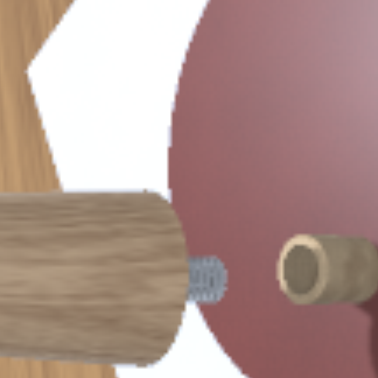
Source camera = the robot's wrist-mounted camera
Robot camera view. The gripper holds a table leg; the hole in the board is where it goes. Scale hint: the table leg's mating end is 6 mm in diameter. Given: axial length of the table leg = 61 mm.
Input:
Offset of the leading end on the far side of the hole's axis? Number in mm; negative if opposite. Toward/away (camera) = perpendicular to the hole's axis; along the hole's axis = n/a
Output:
2.9
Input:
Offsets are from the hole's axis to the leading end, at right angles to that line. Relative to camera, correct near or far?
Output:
Near
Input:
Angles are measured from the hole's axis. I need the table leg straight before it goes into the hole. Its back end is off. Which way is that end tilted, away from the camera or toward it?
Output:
Away from the camera.
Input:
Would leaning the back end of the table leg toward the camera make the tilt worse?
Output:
No
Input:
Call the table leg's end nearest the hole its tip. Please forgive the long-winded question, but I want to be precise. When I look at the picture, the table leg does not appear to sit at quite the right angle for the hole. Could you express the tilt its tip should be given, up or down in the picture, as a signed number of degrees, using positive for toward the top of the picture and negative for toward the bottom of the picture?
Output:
+2°
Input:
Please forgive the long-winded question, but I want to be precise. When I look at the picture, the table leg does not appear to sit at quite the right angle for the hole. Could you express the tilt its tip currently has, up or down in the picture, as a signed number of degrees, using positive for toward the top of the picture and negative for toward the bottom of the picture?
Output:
-2°
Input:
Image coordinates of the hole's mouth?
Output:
(300, 269)
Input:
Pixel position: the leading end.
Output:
(214, 280)
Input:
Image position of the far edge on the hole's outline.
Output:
(282, 269)
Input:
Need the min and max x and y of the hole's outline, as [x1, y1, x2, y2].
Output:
[282, 244, 318, 295]
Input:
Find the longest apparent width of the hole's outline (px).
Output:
51 px
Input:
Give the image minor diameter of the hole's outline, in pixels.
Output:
36 px
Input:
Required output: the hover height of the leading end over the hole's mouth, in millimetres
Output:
12.8 mm
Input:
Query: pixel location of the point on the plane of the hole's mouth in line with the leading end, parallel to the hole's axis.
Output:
(285, 279)
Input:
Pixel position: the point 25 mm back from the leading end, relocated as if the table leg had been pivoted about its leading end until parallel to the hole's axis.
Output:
(47, 282)
